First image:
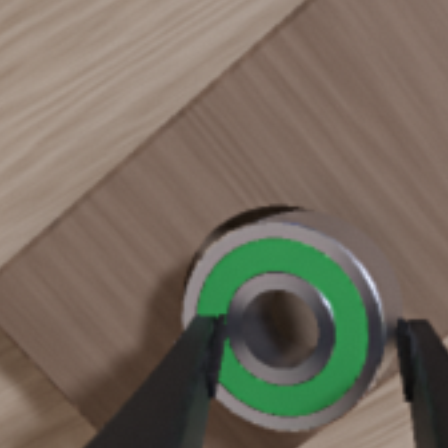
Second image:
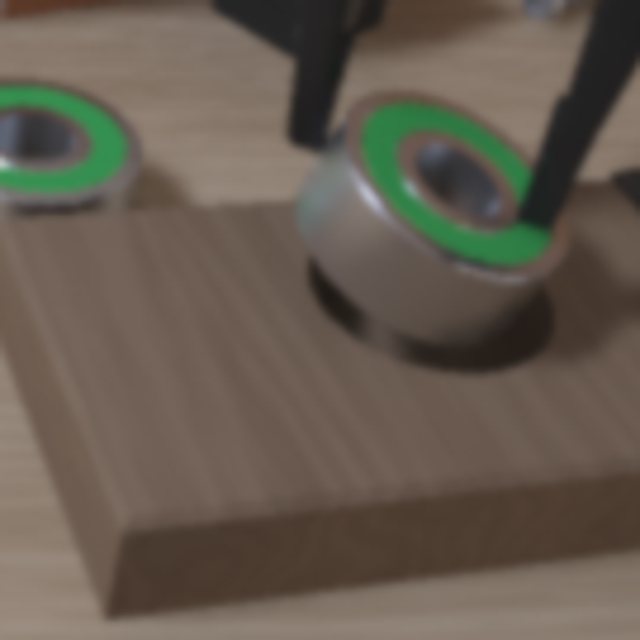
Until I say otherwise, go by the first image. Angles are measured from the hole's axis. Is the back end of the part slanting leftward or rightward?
It slants leftward.

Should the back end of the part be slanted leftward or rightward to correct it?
It should be slanted rightward.

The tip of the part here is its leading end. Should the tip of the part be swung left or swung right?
It should be swung left.

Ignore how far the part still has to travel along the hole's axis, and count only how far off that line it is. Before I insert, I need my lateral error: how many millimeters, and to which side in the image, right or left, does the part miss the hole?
5 mm, right

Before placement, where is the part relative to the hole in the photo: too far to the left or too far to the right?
It's too far to the right.

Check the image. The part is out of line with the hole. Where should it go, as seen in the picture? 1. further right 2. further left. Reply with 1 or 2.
2
